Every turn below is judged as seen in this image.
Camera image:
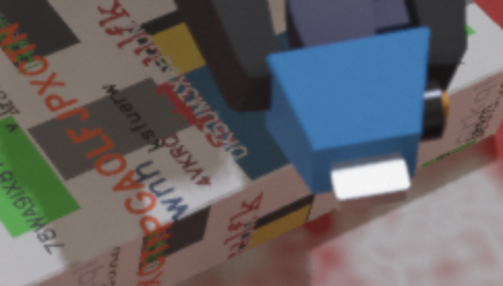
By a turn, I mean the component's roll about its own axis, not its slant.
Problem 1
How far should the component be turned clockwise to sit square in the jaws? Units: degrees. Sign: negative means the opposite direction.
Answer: 11

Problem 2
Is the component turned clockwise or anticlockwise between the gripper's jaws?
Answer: anticlockwise
